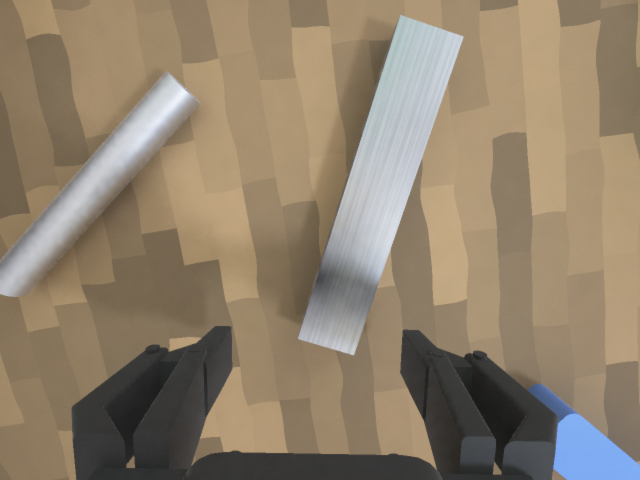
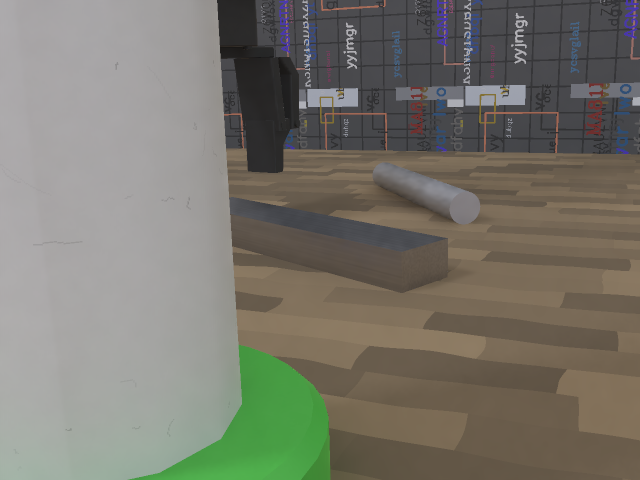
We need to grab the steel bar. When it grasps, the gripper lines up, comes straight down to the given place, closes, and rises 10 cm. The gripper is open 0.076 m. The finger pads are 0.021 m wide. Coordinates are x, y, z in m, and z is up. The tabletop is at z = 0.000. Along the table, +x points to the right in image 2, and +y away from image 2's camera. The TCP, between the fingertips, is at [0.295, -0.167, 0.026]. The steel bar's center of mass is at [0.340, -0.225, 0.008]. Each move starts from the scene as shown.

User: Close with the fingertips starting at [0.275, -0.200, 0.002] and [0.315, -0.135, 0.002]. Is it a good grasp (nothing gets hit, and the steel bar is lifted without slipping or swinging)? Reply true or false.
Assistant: false

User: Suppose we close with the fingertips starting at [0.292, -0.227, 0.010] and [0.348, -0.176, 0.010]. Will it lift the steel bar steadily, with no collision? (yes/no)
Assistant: yes

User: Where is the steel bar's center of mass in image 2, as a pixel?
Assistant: [301, 236]

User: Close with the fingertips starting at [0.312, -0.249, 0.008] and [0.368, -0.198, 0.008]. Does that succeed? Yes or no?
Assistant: Yes

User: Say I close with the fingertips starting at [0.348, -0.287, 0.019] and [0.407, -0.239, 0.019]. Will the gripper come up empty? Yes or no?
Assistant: Yes

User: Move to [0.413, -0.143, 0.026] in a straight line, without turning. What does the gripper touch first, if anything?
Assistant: Nothing

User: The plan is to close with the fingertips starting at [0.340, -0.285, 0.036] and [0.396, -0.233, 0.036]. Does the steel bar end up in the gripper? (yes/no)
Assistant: no

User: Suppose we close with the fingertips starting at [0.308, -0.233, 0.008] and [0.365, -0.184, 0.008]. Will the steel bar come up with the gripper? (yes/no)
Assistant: yes

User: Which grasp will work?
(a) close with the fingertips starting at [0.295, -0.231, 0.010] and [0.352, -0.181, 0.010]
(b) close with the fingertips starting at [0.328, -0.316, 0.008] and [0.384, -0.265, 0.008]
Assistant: (a)

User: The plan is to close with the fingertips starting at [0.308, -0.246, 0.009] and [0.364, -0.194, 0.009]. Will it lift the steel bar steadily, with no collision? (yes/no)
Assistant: yes
